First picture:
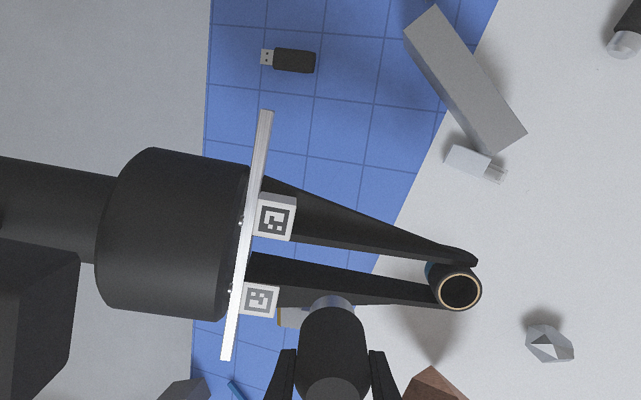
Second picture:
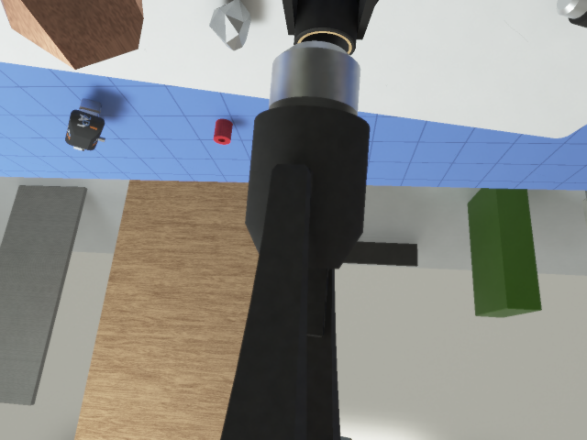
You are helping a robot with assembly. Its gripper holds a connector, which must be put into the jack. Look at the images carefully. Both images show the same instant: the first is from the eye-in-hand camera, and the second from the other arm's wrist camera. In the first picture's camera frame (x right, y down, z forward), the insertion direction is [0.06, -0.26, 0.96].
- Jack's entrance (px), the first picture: (458, 291)
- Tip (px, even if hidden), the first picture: (331, 311)
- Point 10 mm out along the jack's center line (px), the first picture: (466, 303)
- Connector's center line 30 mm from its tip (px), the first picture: (332, 369)
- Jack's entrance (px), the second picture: (324, 47)
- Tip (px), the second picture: (317, 57)
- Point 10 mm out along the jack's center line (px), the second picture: (322, 73)
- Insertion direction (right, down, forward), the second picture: [0.09, -0.99, 0.11]
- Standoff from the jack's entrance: 38.6 mm
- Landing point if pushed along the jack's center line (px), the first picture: (334, 266)
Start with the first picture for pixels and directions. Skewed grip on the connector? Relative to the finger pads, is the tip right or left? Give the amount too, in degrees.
0.0°
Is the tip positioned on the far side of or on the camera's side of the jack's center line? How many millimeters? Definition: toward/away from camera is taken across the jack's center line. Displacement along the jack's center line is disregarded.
Camera's side, 31.1 mm
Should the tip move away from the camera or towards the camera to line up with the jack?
Away
